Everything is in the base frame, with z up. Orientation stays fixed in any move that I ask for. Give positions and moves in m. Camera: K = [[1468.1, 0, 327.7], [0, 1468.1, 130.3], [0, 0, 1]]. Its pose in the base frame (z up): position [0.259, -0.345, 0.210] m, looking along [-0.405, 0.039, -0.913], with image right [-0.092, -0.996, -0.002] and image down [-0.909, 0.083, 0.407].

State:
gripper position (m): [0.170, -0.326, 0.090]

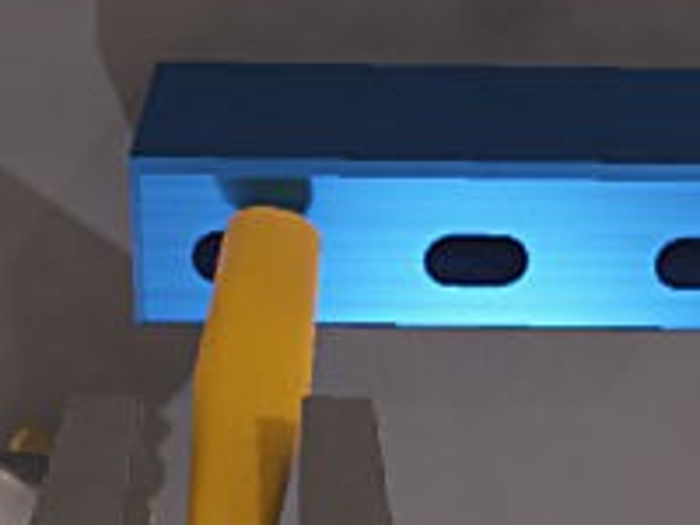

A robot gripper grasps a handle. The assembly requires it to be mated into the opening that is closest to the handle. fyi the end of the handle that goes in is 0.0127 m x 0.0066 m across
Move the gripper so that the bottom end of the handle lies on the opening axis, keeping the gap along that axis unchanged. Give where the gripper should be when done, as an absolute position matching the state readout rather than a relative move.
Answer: [0.164, -0.321, 0.090]
